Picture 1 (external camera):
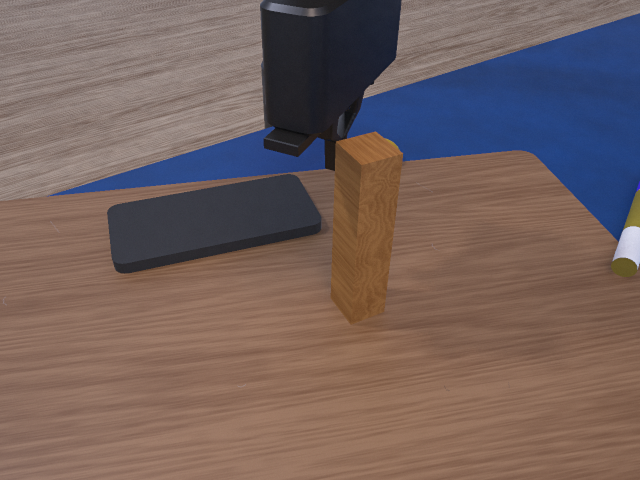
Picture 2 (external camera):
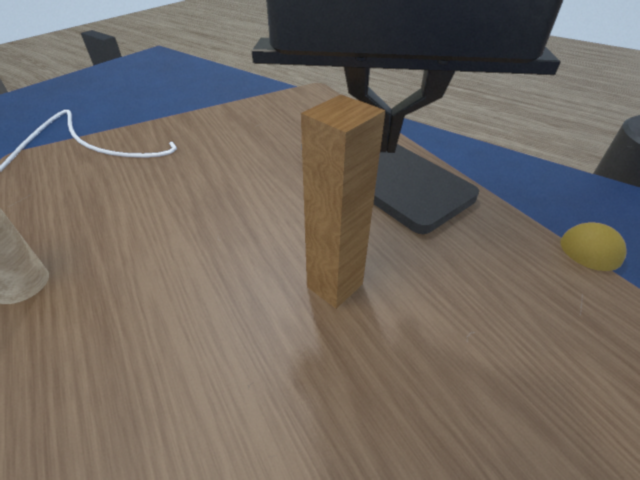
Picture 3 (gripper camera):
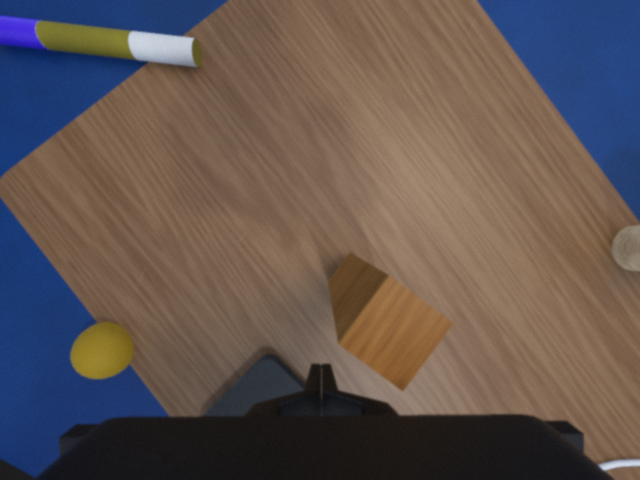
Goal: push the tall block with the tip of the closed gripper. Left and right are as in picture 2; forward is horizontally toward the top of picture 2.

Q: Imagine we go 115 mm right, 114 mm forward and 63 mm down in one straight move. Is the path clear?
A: Yes.
